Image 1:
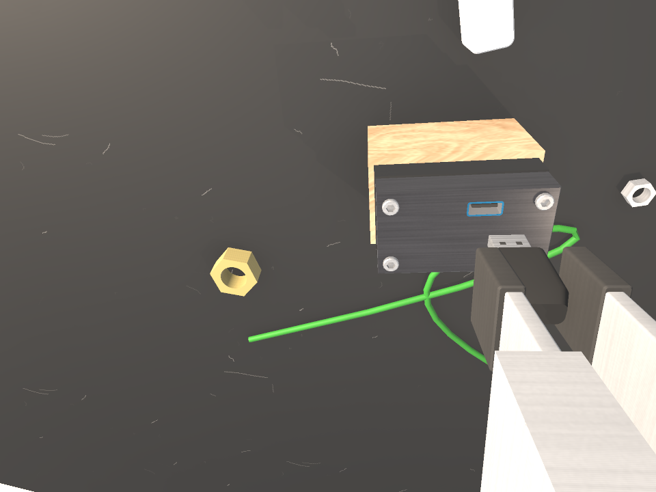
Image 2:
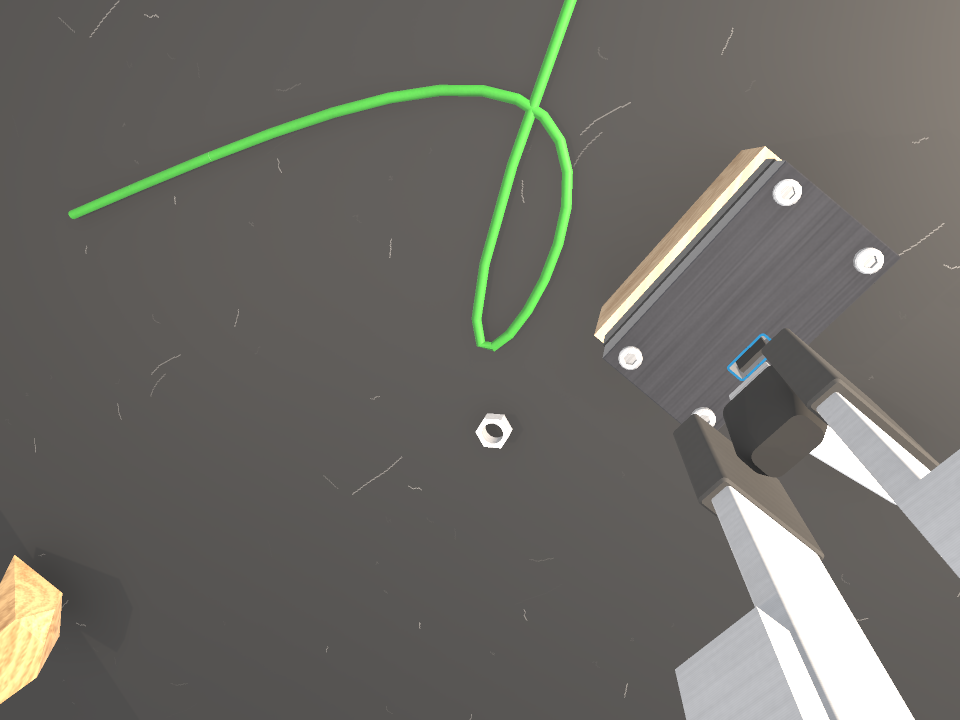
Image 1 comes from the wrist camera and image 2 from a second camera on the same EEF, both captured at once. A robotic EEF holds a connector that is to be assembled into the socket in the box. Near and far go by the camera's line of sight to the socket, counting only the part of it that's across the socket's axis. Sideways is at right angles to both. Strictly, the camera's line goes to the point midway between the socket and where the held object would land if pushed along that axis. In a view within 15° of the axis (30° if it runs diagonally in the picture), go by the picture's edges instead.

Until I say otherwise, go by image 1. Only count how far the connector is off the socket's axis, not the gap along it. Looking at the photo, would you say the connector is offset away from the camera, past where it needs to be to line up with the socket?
Yes
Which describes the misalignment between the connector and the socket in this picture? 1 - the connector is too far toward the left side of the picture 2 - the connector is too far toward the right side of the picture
2
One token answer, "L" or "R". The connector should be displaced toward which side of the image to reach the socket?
L
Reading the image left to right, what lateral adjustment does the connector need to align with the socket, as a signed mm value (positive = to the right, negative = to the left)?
-1.6 mm
